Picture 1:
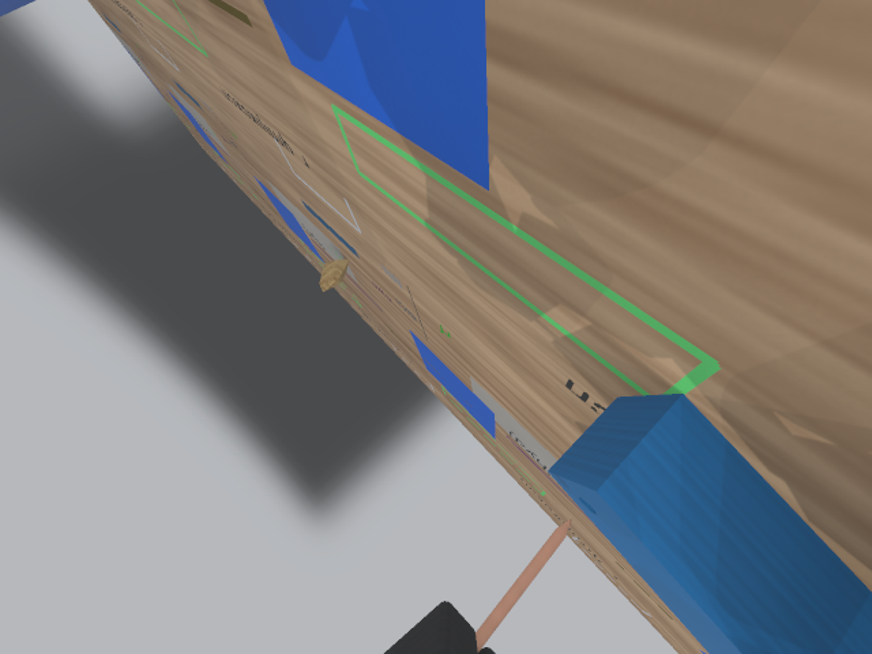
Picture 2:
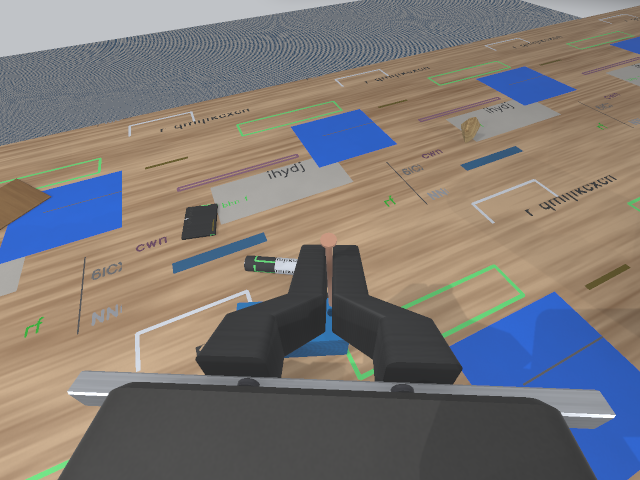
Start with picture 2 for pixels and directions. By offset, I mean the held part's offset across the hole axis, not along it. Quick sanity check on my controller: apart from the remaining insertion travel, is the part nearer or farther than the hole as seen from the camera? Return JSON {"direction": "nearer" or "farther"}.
{"direction": "farther"}
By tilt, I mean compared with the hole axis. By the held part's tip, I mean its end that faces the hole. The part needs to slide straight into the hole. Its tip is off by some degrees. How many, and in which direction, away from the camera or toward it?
5 degrees, away from the camera.
